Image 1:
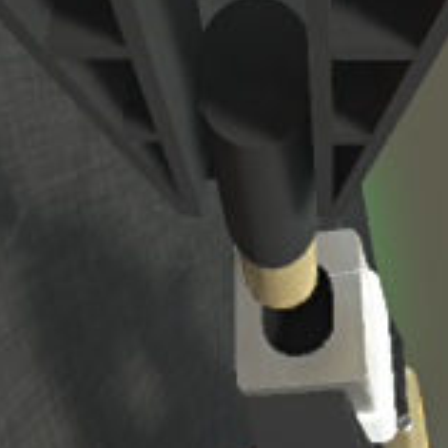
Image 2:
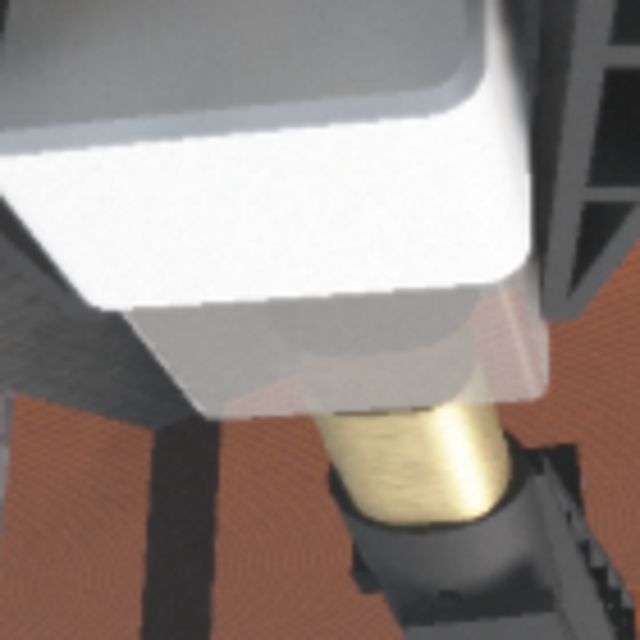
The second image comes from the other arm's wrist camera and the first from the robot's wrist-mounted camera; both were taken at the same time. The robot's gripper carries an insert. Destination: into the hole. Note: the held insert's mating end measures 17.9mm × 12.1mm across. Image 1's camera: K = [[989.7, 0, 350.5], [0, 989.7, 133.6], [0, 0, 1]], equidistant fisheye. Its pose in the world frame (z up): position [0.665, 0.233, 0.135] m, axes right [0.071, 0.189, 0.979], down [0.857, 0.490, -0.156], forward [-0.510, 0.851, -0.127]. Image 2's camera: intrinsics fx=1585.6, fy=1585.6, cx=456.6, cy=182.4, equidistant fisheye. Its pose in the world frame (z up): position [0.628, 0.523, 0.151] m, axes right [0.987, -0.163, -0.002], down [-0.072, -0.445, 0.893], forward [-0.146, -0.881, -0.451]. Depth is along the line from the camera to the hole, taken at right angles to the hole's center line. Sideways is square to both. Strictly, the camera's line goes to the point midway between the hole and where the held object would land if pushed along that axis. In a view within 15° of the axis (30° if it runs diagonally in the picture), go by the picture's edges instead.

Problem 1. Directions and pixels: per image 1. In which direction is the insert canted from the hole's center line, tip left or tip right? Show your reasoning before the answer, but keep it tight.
Tip at (280, 260)
50 mm back along its center line: (259, 102)
If it were straight, that would be at (208, 107)
The difference has a component of 48.0 px right
At about 7.91 px/mm, that's 48.0 / 7.91 = 6.1 mm
Its tail end leans asin(6.1 / 50) = 7° that way, so its tip points left
Answer: Left

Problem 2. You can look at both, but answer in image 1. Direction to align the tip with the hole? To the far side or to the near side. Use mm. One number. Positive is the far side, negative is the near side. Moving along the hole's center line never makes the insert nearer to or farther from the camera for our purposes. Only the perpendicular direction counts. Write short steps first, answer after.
Image 1: tip at (280, 260), hole at (297, 306)
Image 2: tip at (386, 363), hole at (372, 282)
Let g be the gap along the axis, d the offset away from image 1's camera, and s the offset to the right in image 1
s ≈ 0.8 mm
In image 1 it looks 8.3 mm out along the axis: 0.38 g + 0.92 d - 0.01 s = 8.3
In image 2 it looks 7.6 mm out along the axis: 0.5 g - 0.62 d + 0.61 s = 7.6
Solving: g = 16.8 mm, d = 2.1 mm
Answer: -2.1

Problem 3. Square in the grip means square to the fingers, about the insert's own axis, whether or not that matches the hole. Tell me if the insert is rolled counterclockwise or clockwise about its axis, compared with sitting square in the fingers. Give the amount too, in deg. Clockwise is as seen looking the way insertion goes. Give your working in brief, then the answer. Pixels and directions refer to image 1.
Across its tip, its midline runs from (246, 262) to (313, 259)
Square in the fingers, that would run from (246, 260) to (313, 261)
So it's rolled about 4° counterclockwise
Answer: 4 degrees counterclockwise

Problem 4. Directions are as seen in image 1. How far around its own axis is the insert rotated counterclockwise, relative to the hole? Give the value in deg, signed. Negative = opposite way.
1

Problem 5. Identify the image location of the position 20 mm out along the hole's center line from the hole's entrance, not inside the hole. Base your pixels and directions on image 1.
(277, 265)

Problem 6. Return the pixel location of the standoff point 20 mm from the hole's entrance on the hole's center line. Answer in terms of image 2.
(415, 375)

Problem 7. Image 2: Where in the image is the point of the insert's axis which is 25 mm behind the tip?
(431, 482)

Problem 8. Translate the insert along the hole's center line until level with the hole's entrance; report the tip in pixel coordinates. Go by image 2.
(347, 284)

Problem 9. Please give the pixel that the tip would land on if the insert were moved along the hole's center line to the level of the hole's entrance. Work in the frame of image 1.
(296, 295)

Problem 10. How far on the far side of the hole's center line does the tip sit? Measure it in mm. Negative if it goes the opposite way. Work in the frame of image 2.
0.9

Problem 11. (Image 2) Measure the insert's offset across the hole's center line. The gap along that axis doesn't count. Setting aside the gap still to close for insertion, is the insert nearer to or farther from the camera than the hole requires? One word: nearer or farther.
farther
